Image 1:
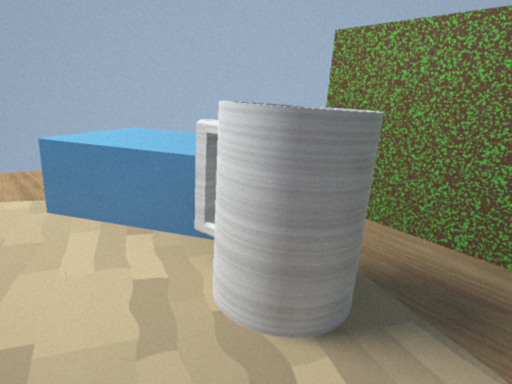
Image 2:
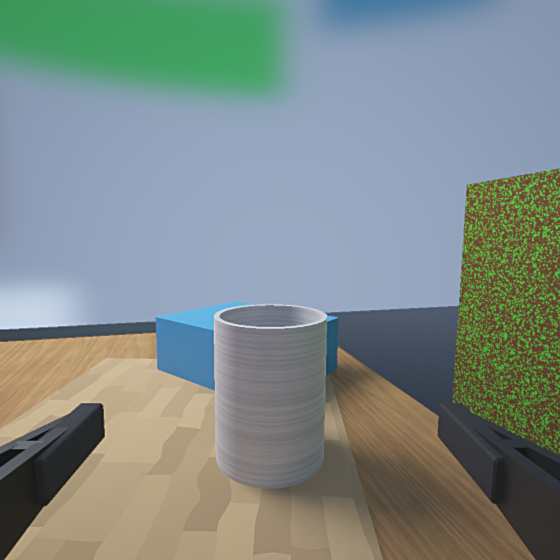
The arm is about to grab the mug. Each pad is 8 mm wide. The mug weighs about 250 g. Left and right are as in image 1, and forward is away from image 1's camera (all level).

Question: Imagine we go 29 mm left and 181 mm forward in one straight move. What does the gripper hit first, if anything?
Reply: The mug
